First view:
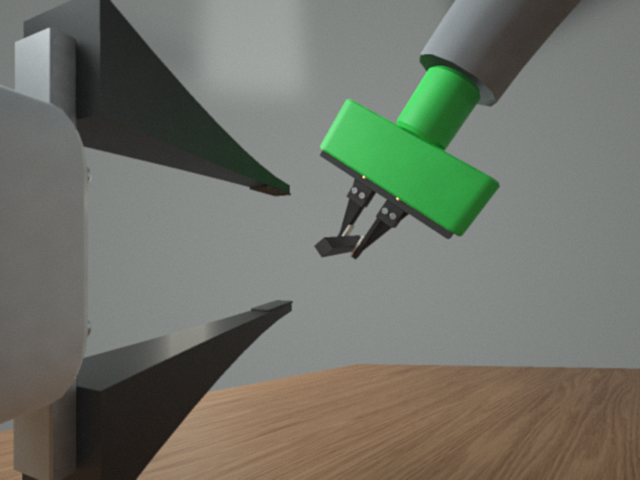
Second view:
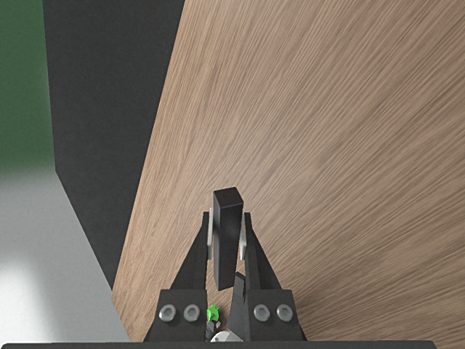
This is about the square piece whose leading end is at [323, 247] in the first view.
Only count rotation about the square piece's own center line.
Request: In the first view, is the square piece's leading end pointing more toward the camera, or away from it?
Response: Toward

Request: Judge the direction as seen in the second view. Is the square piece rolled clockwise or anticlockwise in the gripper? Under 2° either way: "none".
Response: Anticlockwise

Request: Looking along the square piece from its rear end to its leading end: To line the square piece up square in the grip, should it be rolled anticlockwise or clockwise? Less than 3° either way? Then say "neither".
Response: Clockwise

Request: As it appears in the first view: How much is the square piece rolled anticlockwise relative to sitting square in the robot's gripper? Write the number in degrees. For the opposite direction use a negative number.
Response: -18.0

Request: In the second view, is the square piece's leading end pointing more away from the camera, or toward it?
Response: Away
